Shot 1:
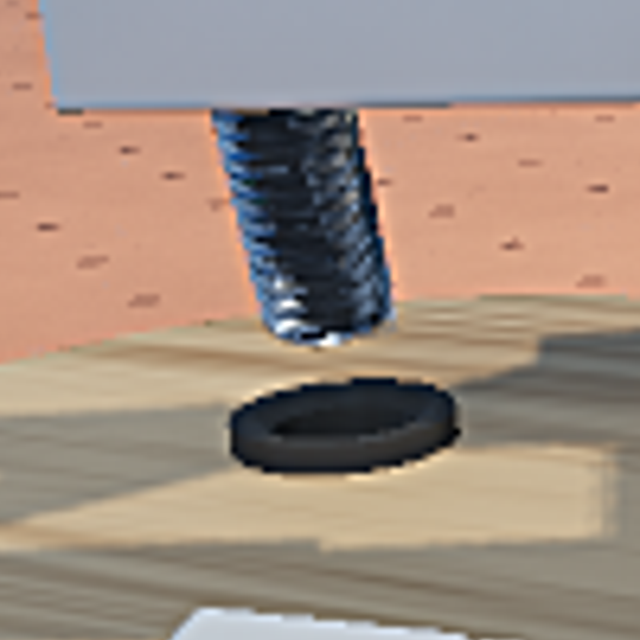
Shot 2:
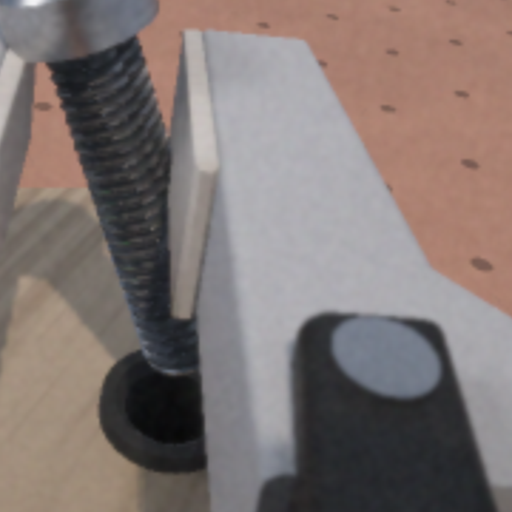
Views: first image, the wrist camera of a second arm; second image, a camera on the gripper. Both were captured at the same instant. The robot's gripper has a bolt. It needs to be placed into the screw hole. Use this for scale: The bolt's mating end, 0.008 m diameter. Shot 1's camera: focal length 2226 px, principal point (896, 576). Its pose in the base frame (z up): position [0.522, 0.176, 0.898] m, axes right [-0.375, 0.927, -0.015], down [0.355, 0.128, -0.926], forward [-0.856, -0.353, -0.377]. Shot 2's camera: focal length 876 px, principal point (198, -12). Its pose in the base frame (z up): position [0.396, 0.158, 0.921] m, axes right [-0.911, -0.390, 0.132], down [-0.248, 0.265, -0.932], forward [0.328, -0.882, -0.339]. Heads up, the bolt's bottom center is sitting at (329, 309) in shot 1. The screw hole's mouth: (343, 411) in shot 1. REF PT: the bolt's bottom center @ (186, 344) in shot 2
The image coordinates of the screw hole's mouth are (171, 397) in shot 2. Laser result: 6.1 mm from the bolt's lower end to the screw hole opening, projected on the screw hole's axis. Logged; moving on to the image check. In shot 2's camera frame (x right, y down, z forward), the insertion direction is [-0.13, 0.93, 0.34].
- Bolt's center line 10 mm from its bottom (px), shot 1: (296, 166)
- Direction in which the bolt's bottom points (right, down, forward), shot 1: [0.01, 0.72, 0.69]
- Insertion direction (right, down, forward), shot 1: [0.02, 0.93, 0.38]
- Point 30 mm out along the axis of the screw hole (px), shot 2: (215, 116)
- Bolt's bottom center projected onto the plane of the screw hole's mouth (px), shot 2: (178, 396)
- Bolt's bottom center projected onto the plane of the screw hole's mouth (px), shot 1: (340, 408)
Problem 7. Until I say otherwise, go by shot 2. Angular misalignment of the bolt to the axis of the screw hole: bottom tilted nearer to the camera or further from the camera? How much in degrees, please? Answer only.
2° further
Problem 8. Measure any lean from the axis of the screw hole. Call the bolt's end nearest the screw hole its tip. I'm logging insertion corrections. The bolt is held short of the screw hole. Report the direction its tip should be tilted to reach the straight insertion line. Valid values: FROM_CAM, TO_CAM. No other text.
TO_CAM
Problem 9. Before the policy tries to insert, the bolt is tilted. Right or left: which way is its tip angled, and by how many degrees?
Right, 21 degrees
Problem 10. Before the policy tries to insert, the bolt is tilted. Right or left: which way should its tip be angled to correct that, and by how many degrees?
Left, 21 degrees
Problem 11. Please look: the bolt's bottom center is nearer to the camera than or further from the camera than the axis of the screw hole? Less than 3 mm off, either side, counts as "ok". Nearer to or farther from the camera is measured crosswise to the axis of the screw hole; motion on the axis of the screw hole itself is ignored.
ok
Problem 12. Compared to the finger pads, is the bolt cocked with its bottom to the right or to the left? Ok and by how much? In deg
22° right
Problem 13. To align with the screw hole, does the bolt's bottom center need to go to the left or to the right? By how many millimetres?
0.6 mm left
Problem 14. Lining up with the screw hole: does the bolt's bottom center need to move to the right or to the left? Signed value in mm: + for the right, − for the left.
-0.6
